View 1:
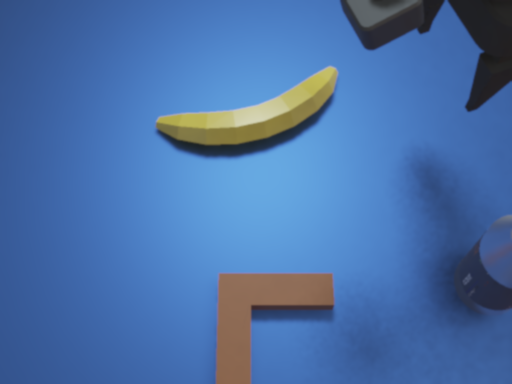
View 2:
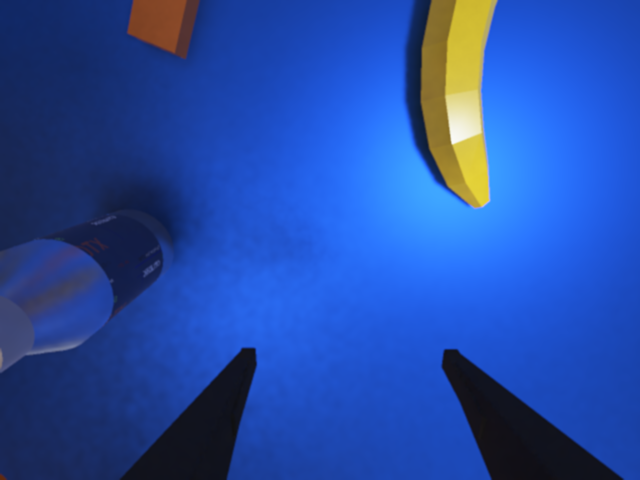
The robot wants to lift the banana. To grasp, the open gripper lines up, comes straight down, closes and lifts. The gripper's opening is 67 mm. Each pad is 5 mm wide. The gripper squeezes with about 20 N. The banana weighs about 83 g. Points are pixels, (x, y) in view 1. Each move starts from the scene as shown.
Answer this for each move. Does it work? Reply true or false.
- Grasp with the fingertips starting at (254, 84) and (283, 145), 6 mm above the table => true
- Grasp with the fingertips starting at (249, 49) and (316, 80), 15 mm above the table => false
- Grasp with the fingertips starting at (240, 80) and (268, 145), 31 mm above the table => false
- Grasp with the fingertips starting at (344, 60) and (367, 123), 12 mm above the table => false
